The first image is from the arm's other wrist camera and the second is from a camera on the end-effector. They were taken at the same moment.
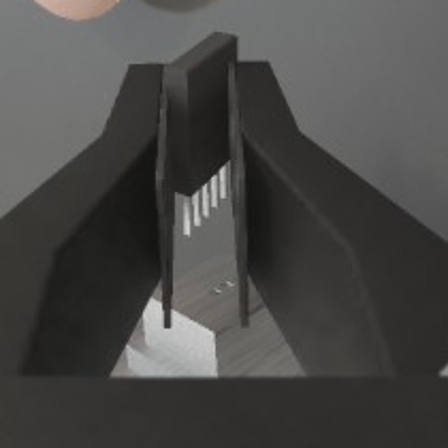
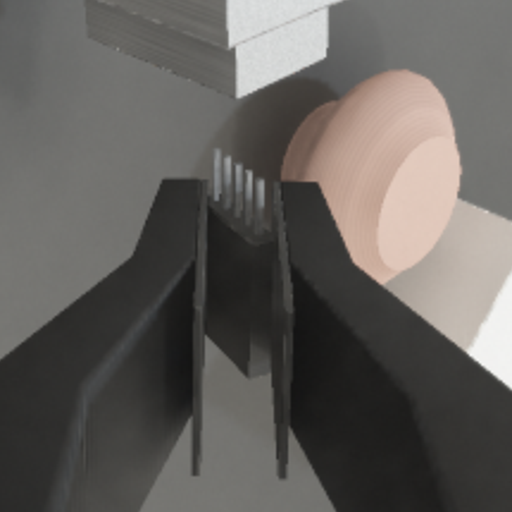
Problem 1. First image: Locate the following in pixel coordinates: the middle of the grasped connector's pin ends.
(207, 214)
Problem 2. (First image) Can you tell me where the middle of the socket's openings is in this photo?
(239, 278)
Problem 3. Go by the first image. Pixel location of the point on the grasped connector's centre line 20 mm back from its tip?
(202, 82)
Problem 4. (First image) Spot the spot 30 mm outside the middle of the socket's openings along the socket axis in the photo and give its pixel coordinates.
(225, 80)
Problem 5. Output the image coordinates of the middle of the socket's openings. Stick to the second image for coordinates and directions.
(203, 49)
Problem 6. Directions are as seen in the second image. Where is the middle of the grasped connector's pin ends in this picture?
(237, 163)
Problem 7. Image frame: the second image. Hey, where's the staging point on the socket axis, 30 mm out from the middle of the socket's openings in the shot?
(208, 264)
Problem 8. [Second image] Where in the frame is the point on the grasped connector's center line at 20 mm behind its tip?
(233, 315)
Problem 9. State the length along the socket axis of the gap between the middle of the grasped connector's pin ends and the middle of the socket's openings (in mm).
12 mm
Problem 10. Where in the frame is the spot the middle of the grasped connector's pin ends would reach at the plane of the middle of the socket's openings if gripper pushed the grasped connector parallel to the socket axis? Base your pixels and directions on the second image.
(236, 66)
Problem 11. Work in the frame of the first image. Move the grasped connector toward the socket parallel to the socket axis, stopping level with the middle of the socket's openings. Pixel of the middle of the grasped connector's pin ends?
(213, 297)
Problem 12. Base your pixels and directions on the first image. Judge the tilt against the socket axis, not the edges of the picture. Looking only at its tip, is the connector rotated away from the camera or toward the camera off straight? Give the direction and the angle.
Away from the camera, 7°
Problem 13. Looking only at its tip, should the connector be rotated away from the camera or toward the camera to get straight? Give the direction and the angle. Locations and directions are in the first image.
Toward the camera, 7°
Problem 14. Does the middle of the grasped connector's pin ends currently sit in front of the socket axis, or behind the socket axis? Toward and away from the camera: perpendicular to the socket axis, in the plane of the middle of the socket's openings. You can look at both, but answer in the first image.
in front
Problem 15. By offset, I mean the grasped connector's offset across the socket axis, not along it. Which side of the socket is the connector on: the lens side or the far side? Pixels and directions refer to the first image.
the lens side
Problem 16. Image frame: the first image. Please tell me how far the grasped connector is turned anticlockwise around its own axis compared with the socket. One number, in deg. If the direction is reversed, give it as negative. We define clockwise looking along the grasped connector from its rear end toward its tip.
16
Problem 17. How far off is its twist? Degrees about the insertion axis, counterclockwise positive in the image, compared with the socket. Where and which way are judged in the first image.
+16
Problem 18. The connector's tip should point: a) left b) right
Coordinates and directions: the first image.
b
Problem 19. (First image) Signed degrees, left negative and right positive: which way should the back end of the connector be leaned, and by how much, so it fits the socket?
-2°
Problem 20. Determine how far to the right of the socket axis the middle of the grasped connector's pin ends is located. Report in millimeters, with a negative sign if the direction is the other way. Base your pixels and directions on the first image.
-4
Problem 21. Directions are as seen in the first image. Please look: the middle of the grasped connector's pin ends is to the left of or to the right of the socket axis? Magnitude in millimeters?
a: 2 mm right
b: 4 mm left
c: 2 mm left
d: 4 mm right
b
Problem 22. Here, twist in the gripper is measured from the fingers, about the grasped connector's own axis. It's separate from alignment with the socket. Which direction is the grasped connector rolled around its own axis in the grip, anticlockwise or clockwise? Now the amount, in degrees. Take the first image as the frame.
clockwise, 30 degrees
